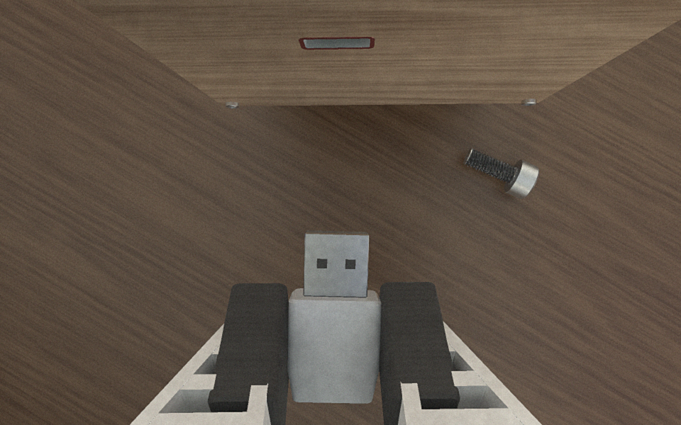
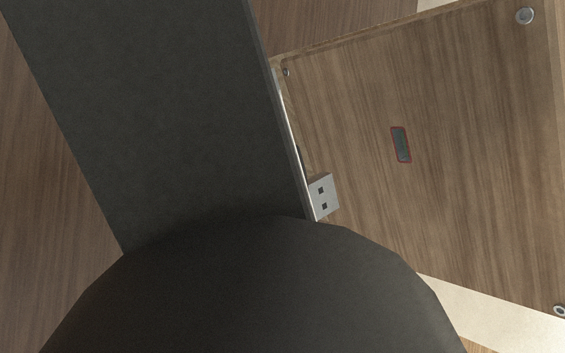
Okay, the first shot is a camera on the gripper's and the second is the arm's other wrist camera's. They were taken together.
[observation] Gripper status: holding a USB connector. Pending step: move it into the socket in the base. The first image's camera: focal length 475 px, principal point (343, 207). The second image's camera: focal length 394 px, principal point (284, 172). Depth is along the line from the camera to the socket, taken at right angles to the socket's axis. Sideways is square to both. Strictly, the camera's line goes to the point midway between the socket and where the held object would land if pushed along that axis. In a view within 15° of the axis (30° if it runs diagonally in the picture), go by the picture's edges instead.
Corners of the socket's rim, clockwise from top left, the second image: (391, 129), (402, 128), (410, 161), (399, 160)

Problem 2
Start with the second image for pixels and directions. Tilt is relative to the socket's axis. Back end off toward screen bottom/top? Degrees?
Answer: Toward screen top, 3°
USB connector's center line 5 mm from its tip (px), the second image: (319, 195)
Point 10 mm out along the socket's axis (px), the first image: (337, 96)
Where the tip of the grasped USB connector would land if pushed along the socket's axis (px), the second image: (400, 144)
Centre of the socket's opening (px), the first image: (337, 43)
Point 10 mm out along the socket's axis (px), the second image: (383, 156)
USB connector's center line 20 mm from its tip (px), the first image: (334, 335)
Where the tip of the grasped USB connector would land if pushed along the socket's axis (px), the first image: (336, 43)
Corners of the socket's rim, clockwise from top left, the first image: (302, 39), (369, 38), (369, 47), (306, 48)

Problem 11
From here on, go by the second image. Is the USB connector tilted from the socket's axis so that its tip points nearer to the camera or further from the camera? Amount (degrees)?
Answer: 1° nearer
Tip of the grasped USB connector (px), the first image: (337, 232)
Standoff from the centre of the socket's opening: 35.8 mm

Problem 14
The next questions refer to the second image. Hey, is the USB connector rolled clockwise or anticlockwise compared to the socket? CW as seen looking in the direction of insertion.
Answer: Clockwise
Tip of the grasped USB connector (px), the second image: (331, 189)
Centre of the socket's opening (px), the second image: (401, 145)

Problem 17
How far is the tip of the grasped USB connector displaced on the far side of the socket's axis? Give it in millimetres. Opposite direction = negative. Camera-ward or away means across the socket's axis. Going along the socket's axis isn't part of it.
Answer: +0.1

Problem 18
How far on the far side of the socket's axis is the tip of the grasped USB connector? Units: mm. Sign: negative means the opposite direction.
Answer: +0.1

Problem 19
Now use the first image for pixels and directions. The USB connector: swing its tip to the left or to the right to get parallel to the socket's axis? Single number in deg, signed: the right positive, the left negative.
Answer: -2

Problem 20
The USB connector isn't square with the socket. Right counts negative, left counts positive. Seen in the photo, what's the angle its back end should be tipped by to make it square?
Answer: -2°
